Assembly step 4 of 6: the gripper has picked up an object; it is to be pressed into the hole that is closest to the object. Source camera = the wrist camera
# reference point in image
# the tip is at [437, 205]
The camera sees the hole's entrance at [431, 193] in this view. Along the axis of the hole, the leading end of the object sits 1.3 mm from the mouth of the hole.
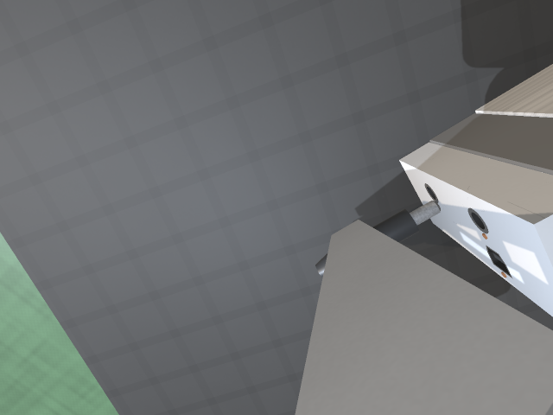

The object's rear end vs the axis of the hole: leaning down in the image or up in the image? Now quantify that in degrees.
0°

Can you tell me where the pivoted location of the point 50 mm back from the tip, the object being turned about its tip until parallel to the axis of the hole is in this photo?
[324, 269]

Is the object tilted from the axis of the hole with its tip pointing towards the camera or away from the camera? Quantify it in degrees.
0°

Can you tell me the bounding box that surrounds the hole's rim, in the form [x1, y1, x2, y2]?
[426, 186, 436, 199]

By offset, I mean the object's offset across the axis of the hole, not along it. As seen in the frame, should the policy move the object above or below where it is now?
Above

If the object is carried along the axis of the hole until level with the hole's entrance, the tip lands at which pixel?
[440, 203]

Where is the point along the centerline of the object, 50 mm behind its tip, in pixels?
[324, 269]

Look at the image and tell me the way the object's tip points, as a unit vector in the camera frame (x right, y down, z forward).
[0.84, -0.52, -0.16]

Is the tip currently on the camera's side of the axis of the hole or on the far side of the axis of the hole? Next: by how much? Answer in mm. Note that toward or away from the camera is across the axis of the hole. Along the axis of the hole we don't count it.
Camera's side, 3 mm
